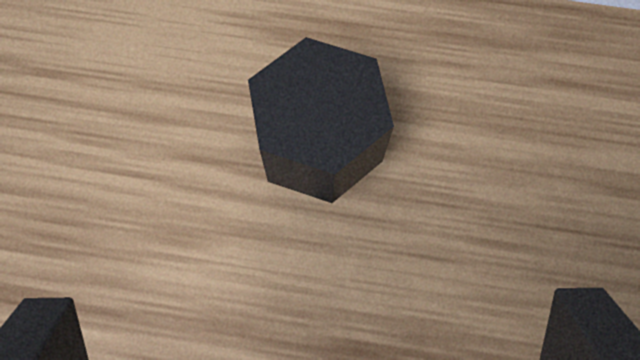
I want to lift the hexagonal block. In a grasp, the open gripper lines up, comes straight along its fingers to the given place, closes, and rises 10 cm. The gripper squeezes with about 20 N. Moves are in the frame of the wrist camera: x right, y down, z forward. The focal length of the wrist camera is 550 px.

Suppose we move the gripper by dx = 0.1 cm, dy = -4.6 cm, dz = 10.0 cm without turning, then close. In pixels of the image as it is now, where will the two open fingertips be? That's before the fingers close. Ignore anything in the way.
(199, 139) and (439, 136)

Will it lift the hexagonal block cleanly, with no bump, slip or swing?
No.
